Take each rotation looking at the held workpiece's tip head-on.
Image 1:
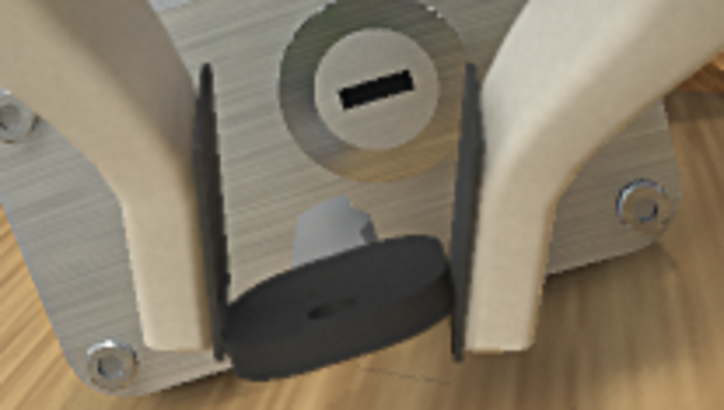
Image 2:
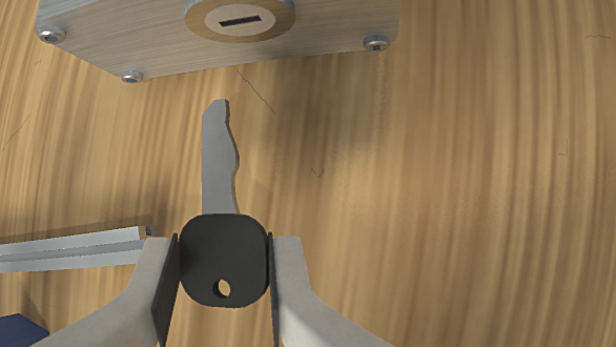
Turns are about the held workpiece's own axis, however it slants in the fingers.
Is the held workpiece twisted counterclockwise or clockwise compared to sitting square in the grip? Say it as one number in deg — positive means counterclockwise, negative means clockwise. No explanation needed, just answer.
-19
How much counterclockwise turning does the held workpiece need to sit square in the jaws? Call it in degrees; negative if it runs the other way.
19
